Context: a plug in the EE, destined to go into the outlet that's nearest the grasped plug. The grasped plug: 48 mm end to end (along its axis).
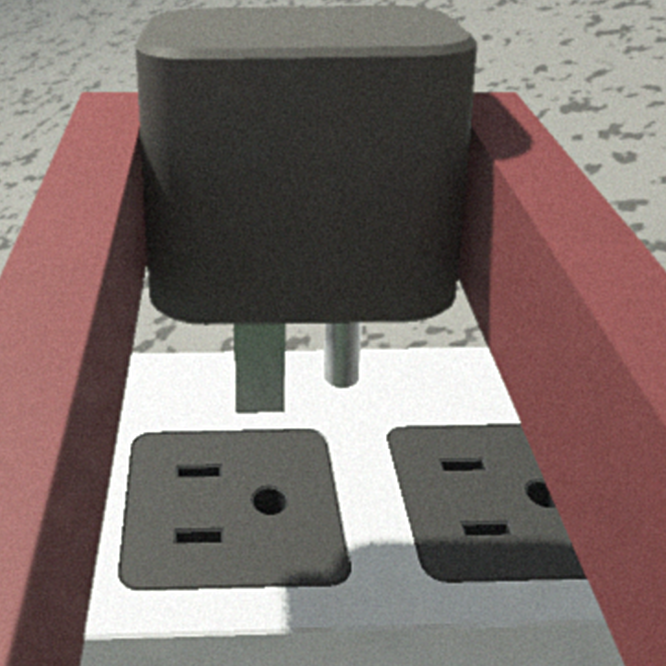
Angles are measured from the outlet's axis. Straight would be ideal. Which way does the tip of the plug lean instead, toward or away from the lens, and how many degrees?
Toward the lens, 5°
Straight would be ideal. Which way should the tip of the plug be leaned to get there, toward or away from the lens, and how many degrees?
Away from the lens, 5°
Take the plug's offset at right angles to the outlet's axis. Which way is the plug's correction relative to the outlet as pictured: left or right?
Left
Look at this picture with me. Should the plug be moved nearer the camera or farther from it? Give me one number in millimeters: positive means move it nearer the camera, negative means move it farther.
-7.1 mm
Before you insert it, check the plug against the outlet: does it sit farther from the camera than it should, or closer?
Closer
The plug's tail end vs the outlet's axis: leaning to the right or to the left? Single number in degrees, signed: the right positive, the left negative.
-1
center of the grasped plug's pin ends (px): (297, 381)
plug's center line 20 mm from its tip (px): (298, 245)
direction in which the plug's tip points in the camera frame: [0.02, 0.94, 0.34]
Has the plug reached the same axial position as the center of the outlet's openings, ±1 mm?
no
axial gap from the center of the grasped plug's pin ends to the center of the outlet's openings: 29.7 mm
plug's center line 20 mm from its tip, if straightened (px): (302, 252)
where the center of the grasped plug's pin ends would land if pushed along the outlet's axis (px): (290, 540)
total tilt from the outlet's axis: 5°
